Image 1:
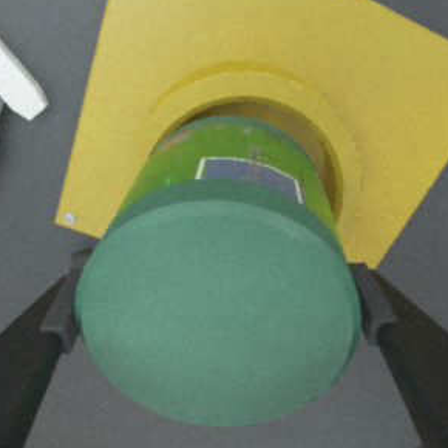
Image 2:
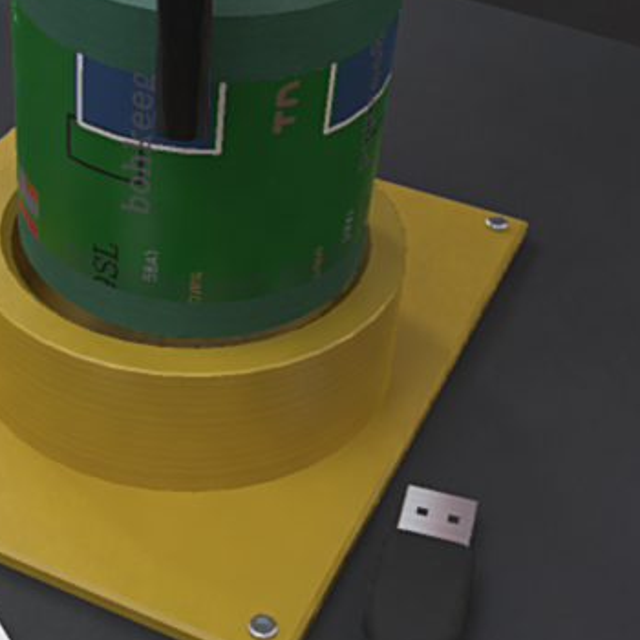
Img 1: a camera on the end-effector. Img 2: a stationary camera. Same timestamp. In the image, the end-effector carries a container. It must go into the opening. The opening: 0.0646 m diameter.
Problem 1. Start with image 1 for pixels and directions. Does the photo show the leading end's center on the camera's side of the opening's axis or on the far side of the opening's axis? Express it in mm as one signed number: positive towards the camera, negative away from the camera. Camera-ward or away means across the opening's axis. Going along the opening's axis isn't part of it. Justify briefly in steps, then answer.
Image 1: leading end at [229, 209], opening at [242, 202]
Image 2: leading end at [191, 228], opening at [184, 227]
Let g be the gap along the axis, d the offset away from image 1's camera, and s the offset to the right in image 1
s ≈ -4.4 mm
In image 1 it looks 2.1 mm out along the axis: 0.39 g + 0.92 d + 0.03 s = 2.1
In image 2 it looks 0.0 mm out along the axis: 0.81 g + 0.01 d + 0.59 s = 0.0
Solving: g = 3.2 mm, d = 1.1 mm
So: -1.1
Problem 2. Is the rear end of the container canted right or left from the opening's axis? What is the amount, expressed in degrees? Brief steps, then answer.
Leading end at [229, 209]
50 mm back along its center line: [220, 296]
If it were straight, that would be at [231, 293]
The difference has a component of 11.5 px left
At about 4.09 px/mm, that's 11.5 / 4.09 = 2.8 mm
Its rear end leans asin(2.8 / 50) = 3° that way, so its leading end points right
So: left, 3°
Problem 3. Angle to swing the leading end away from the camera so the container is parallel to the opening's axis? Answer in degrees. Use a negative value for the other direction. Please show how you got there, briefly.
Leading end at [229, 209]
50 mm back along its center line: [220, 296]
If it were straight, that would be at [231, 293]
The difference has a component of 2.6 px away from the camera
At about 3.39 px/mm, that's 2.6 / 3.39 = 0.8 mm
Its rear end leans asin(0.8 / 50) = 1° that way, so its leading end points towards the camera
So: 1
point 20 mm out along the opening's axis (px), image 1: [244, 228]
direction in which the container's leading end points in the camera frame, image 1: [0.04, -0.55, 0.84]
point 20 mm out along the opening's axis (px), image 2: [188, 136]
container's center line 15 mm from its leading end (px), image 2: [195, 161]
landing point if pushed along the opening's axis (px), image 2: [190, 242]
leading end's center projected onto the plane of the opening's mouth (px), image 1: [229, 205]
